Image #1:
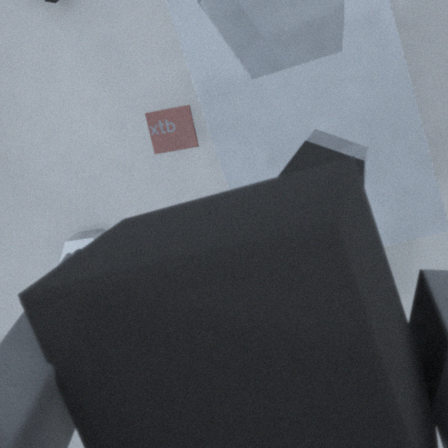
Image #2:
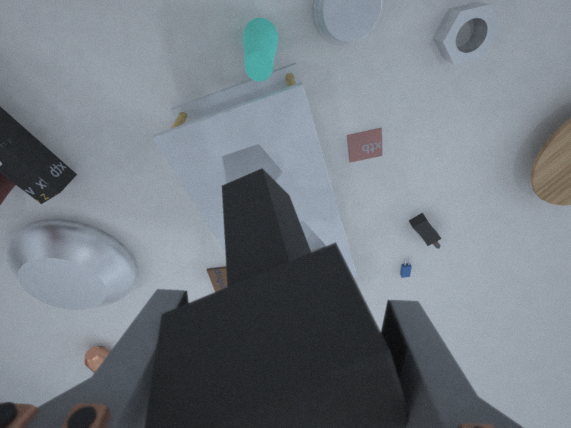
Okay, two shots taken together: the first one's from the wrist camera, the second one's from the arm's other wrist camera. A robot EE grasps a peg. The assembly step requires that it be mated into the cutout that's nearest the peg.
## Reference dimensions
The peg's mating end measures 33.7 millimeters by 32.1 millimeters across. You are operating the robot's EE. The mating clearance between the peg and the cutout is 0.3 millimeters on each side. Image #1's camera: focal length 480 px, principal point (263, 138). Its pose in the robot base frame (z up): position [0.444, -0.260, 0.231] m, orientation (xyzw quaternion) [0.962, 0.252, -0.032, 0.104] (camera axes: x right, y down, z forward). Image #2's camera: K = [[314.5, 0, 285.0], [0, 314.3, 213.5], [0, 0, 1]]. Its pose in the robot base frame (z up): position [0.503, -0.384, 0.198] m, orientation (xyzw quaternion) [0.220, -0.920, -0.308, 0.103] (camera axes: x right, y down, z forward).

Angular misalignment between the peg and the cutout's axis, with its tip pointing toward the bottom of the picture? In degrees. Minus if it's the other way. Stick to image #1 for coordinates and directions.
-2
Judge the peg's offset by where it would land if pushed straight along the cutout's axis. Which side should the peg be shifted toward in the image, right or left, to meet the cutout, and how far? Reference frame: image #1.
Right, 3 mm
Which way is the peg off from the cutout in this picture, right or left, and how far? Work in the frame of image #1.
Left, 3 mm
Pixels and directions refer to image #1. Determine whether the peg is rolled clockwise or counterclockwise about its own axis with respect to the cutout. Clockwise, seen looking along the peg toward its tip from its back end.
Counterclockwise
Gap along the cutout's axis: 25 mm
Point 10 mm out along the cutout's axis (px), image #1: (328, 179)
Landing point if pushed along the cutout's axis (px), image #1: (321, 170)
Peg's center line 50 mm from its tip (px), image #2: (269, 272)
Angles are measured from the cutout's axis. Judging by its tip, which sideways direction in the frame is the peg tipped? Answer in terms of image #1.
Right
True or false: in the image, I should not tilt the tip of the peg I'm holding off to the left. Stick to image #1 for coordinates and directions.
False
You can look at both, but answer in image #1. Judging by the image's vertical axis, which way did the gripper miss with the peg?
Up
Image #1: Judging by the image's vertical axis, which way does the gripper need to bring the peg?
Down
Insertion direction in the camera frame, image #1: [0.11, -0.18, 0.98]
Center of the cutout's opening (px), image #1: (328, 172)
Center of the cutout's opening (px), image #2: (250, 172)
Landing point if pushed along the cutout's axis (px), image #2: (255, 173)
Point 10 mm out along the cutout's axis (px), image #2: (249, 182)
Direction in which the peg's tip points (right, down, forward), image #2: [-0.19, -0.57, 0.80]
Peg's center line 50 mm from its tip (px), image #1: (293, 252)
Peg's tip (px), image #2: (254, 200)
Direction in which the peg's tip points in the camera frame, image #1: [0.25, -0.22, 0.94]
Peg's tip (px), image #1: (321, 188)
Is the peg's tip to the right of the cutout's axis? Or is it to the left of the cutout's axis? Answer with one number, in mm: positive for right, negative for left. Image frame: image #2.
3
